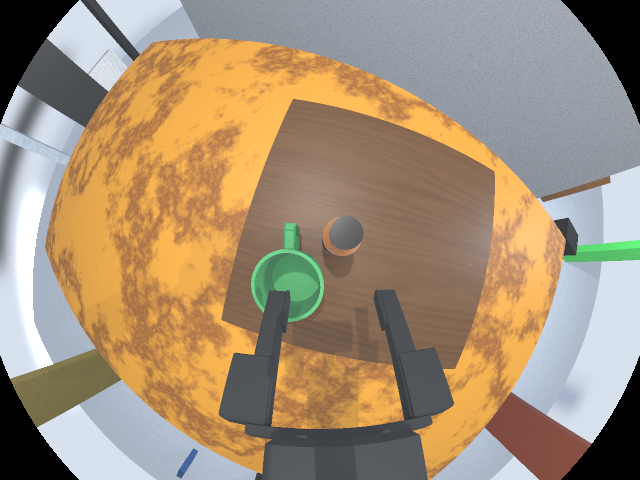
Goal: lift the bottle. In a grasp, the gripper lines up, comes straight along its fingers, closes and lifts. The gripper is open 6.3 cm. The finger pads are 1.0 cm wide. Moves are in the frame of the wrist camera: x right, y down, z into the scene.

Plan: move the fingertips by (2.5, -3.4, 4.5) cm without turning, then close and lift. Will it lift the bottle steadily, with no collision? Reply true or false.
false

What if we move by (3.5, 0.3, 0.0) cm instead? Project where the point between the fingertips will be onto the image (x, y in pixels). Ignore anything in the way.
(379, 297)

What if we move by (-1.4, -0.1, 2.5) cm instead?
(314, 286)

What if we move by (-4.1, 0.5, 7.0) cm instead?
(290, 282)

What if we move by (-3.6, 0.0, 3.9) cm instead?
(291, 283)

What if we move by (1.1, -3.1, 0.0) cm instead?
(347, 252)

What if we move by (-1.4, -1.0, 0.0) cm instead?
(313, 281)

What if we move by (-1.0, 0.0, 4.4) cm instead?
(319, 283)
